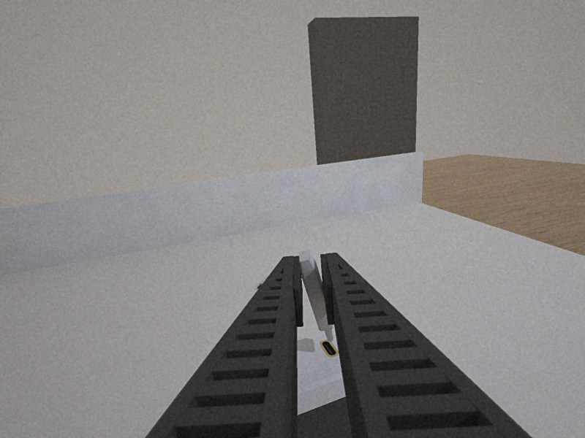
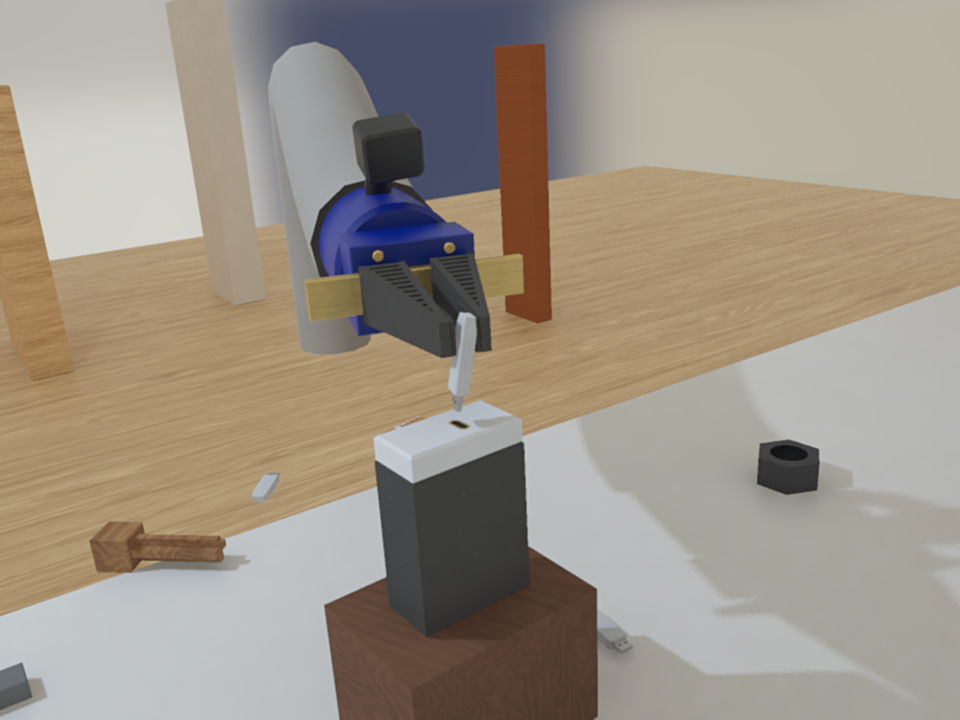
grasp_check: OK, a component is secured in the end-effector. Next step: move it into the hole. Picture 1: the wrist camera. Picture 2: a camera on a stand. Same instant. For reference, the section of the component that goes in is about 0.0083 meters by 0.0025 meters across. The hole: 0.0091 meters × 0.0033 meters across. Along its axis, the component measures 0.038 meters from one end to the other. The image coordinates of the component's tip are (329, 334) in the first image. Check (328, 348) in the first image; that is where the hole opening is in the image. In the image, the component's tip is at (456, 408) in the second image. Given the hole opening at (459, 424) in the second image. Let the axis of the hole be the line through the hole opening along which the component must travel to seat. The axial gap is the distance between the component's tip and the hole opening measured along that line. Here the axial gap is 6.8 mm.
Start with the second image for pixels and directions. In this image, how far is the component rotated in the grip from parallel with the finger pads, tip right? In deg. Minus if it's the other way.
-11
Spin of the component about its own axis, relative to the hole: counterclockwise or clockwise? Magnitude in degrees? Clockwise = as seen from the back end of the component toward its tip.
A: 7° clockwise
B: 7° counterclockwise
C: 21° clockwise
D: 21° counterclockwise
C
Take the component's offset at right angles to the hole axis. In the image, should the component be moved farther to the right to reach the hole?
Yes
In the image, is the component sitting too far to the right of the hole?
No
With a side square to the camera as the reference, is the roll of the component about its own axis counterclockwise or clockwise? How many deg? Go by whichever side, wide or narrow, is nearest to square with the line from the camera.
Counterclockwise, 17°
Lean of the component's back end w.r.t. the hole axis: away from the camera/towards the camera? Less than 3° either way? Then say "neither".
Away
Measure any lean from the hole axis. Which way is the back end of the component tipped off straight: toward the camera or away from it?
The back end is tipped away from the camera.
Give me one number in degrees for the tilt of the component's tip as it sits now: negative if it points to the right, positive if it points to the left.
+10°
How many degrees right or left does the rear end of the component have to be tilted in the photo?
10° left.
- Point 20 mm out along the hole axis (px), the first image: (326, 306)
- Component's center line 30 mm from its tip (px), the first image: (310, 273)
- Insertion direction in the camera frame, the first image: [0.09, 0.95, 0.29]
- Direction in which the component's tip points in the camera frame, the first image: [0.29, 0.90, 0.33]
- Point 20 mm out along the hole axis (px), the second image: (456, 377)
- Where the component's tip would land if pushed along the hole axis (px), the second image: (457, 424)
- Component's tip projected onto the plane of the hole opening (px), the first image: (330, 348)
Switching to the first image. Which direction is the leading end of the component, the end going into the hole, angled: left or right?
right
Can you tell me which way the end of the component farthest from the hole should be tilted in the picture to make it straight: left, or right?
Right
